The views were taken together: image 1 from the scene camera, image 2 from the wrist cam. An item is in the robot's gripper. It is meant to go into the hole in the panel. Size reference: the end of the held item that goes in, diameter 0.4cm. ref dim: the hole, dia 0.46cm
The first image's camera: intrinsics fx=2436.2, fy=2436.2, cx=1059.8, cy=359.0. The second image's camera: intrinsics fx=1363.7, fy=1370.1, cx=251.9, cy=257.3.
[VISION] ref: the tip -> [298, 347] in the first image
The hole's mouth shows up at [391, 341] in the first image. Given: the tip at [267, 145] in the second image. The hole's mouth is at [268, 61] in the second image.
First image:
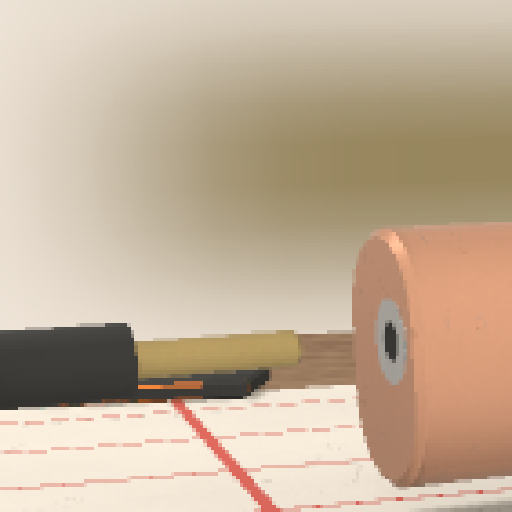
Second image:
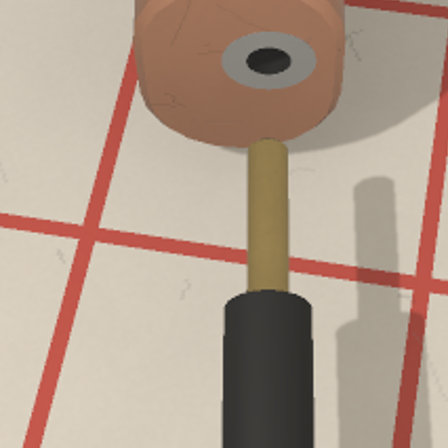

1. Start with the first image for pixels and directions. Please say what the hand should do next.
It's lined up and straight, so slide it straight in.
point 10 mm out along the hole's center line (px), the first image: [302, 348]
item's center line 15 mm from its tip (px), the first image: [157, 358]
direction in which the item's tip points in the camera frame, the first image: [0.82, -0.08, 0.56]
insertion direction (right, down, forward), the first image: [0.82, -0.08, 0.56]
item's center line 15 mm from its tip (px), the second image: [268, 281]
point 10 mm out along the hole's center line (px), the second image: [269, 143]
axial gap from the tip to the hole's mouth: 10.3 mm
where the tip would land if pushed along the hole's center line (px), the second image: [267, 60]
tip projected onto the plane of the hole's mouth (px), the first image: [390, 340]
